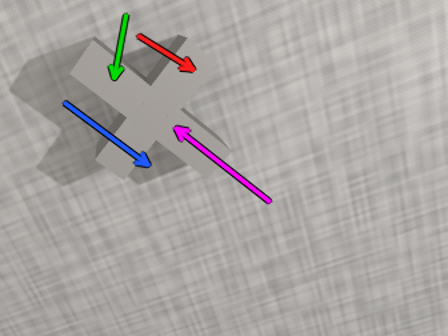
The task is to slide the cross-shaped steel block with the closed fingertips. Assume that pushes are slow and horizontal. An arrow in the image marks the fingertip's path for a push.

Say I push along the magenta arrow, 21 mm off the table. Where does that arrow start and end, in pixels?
From (269, 201) to (176, 128)

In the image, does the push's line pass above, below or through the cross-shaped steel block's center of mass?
Through it

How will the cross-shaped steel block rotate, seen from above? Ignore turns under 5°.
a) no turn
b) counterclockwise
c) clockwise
a
